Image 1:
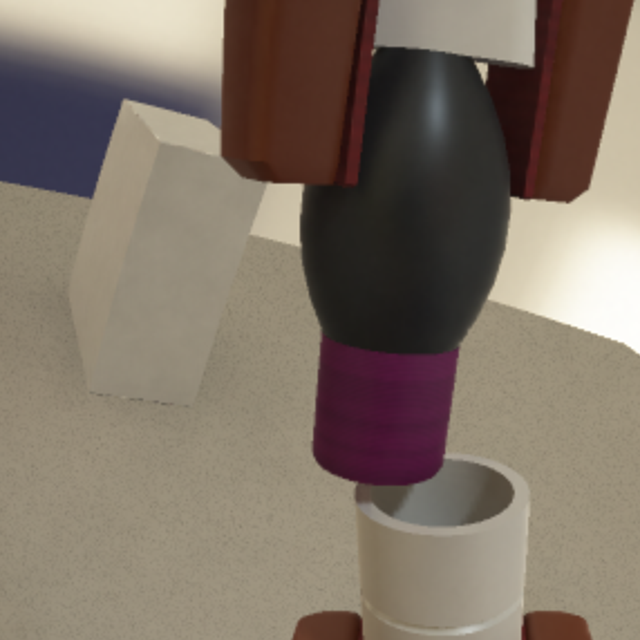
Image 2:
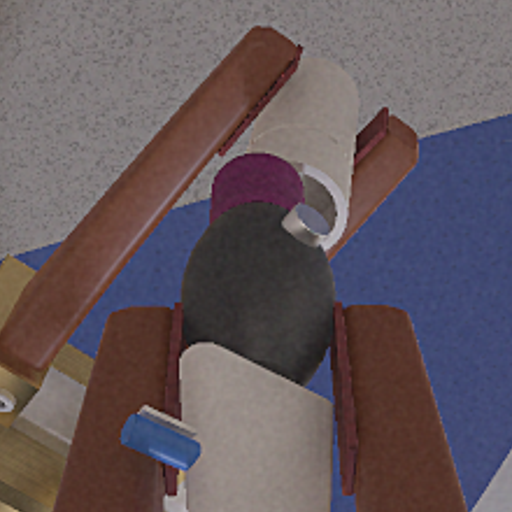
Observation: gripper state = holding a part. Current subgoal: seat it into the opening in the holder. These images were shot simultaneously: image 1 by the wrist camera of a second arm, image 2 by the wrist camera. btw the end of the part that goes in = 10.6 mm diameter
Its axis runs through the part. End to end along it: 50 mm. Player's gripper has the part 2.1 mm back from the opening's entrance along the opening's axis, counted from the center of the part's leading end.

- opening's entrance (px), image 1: (442, 490)
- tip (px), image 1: (377, 460)
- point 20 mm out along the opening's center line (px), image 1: (442, 242)
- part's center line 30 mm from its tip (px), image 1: (422, 77)
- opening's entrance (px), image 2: (288, 211)
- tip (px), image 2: (257, 189)
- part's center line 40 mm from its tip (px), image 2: (259, 459)
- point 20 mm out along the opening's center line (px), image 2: (266, 319)
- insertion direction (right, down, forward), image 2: [0.14, -0.58, 0.80]
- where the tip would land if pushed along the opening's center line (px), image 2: (259, 180)
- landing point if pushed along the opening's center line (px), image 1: (378, 482)
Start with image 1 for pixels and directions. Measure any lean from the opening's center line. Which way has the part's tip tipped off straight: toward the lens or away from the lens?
Toward the lens, by 4°.
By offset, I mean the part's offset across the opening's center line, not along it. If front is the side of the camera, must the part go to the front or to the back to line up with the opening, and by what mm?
To the front, 1.6 mm.
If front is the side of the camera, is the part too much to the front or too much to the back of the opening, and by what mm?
Too much to the back, 1.6 mm.
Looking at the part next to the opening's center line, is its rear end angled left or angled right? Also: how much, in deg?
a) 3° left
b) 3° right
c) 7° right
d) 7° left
c
